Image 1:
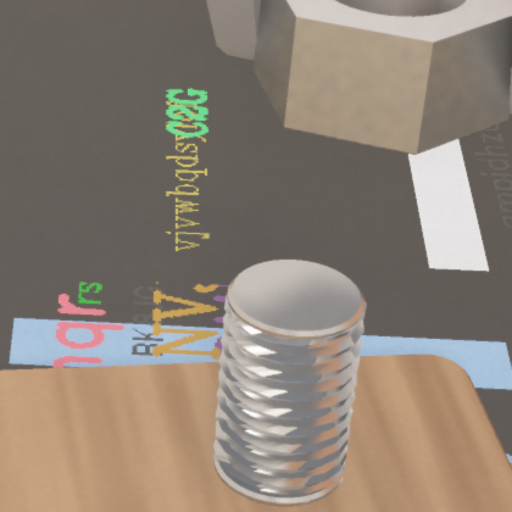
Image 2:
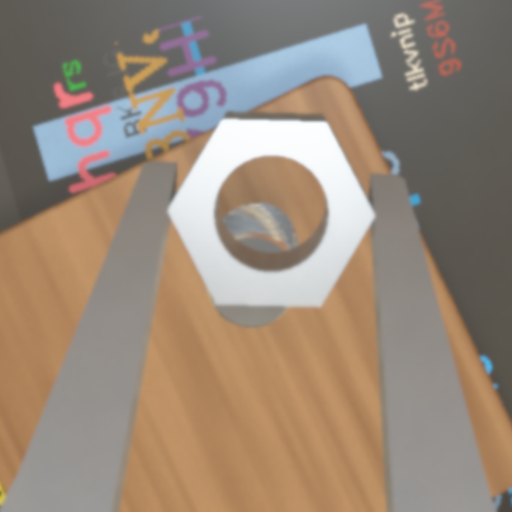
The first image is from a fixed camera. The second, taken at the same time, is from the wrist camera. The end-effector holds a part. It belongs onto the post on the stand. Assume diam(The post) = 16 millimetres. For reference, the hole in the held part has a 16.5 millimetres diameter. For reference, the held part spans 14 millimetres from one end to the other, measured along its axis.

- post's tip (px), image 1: [296, 294]
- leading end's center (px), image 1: [377, 96]
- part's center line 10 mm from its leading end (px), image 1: [388, 16]
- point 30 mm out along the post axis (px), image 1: [321, 58]
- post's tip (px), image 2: [252, 281]
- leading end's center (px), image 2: [272, 197]
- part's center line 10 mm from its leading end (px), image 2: [271, 208]
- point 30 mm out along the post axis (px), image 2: [245, 338]
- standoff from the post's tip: 17.4 mm
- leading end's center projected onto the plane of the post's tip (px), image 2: [273, 175]
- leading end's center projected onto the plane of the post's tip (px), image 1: [361, 225]
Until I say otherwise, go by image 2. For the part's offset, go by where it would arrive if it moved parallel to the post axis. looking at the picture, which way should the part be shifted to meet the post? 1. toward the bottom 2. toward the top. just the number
1
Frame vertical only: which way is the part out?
Toward the top
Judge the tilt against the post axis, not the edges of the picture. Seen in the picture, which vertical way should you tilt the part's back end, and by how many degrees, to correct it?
Down, 3°
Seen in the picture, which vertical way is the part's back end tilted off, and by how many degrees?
Up, 3°
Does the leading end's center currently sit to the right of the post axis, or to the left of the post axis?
right
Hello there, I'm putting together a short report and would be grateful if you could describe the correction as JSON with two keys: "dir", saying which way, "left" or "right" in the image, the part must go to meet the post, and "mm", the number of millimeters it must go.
{"dir": "left", "mm": 3.6}
